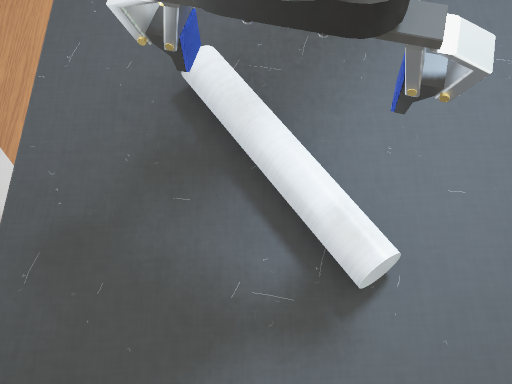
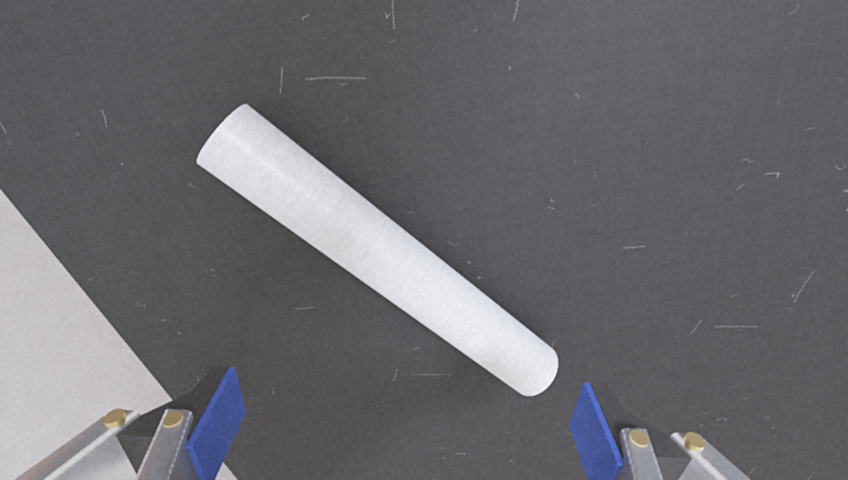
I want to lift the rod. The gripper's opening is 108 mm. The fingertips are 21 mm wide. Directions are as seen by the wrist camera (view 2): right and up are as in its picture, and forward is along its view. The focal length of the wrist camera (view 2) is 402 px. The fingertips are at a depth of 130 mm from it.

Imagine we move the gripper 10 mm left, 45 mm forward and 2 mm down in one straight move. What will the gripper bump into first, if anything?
Nothing

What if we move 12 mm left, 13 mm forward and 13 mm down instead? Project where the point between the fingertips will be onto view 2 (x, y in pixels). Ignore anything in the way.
(377, 419)

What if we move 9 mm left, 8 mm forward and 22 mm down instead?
(384, 451)

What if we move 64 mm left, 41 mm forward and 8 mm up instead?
(263, 341)

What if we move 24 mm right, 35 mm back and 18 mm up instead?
(505, 378)

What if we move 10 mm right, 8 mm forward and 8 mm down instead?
(441, 412)
